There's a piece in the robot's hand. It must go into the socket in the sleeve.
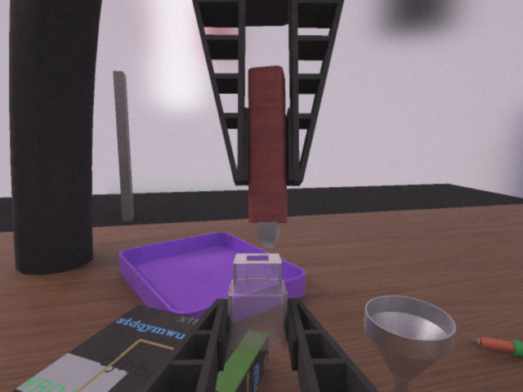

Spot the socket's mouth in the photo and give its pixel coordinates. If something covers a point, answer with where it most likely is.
(257, 258)
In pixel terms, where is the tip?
(268, 247)
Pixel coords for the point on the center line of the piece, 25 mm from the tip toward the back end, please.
(268, 166)
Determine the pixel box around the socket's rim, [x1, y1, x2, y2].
[245, 255, 269, 261]
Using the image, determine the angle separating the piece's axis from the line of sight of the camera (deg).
88
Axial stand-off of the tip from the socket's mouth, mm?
3.3 mm
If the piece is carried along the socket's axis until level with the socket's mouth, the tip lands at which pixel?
(268, 258)
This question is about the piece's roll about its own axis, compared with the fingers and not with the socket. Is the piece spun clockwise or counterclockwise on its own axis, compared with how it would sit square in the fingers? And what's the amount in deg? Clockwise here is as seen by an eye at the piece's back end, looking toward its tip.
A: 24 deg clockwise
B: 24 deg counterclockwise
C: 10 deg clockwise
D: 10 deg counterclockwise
C
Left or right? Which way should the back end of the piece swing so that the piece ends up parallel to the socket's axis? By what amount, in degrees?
0 deg
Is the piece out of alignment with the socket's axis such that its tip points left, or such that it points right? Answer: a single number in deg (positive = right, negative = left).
0
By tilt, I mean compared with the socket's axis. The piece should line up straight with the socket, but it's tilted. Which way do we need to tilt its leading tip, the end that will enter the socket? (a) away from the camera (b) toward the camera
a
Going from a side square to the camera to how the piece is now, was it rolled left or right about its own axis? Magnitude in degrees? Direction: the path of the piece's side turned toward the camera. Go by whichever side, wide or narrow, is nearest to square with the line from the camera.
8 deg left
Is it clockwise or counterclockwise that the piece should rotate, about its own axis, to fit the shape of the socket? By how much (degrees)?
10 deg counterclockwise
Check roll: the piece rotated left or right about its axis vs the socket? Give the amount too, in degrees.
10 deg left
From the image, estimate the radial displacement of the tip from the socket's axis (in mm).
3.5
